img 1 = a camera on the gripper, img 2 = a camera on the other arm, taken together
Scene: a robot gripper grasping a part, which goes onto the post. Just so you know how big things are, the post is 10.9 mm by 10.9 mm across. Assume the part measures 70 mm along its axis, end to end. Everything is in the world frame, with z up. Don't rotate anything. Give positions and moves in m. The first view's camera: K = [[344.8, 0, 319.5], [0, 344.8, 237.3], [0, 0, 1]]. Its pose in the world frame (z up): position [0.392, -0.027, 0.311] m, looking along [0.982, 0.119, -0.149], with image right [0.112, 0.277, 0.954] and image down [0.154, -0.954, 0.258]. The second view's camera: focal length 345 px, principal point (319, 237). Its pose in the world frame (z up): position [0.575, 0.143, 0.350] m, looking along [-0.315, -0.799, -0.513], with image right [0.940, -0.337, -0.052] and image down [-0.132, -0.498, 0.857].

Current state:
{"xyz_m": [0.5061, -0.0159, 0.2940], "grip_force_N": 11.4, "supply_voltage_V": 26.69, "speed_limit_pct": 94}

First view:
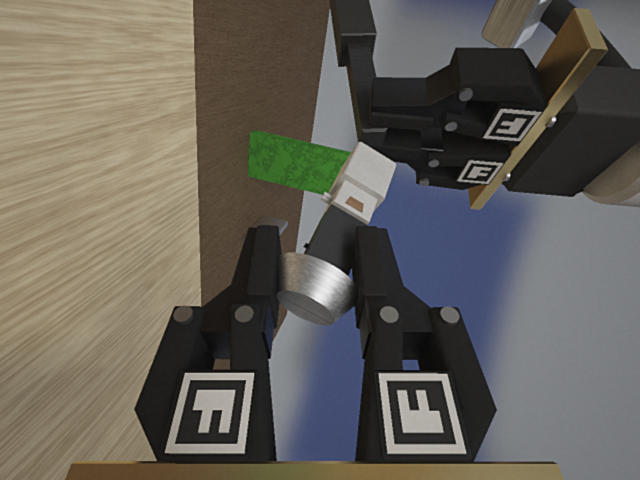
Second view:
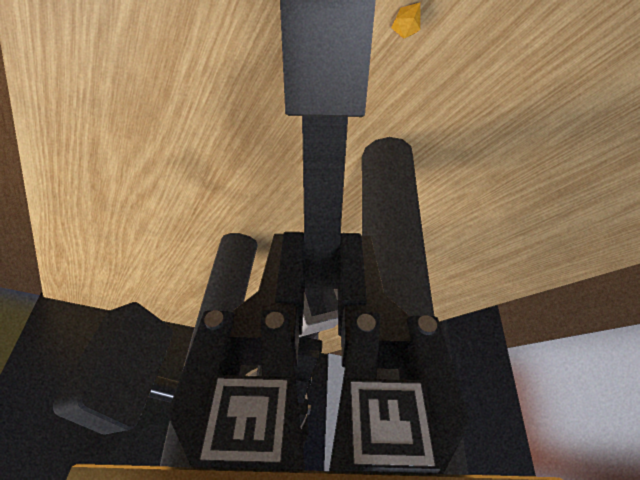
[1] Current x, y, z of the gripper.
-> [0.5061, -0.0159, 0.2940]
